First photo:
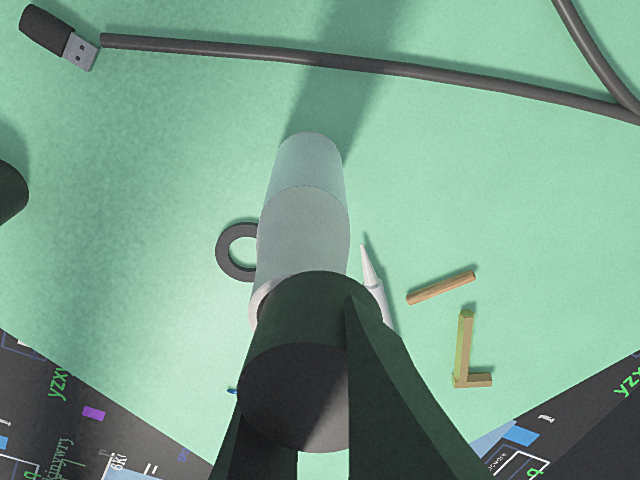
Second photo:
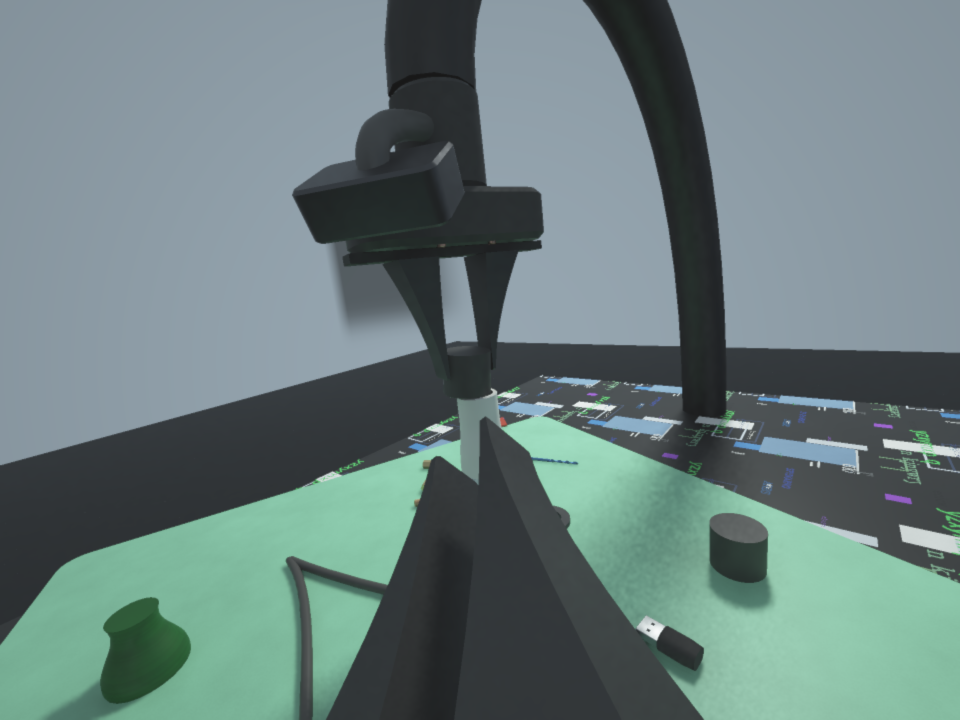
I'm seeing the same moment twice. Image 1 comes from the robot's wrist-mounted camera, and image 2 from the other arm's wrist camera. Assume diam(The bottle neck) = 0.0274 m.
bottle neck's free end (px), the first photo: (298, 318)
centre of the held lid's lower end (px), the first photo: (321, 321)
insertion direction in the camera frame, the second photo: [0.11, 0.97, 0.20]
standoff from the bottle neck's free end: 1.6 mm

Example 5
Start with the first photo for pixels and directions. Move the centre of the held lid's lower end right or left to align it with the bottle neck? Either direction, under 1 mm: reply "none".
left

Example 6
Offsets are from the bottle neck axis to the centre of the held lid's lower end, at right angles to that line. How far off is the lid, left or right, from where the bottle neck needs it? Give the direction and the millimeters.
6.3 mm right
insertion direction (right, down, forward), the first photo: [0.00, -0.48, 0.88]
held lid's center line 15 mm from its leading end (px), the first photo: (316, 359)
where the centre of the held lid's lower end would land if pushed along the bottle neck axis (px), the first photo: (321, 318)
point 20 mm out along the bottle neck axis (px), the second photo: (473, 364)

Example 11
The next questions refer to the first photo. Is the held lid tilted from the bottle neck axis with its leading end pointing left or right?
right

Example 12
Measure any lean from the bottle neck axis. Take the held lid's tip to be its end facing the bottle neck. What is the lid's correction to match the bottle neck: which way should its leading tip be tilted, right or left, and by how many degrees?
Left, 5 degrees
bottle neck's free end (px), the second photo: (476, 393)
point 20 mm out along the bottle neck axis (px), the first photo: (294, 370)
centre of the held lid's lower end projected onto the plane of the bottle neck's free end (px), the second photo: (467, 393)
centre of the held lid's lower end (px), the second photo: (467, 391)
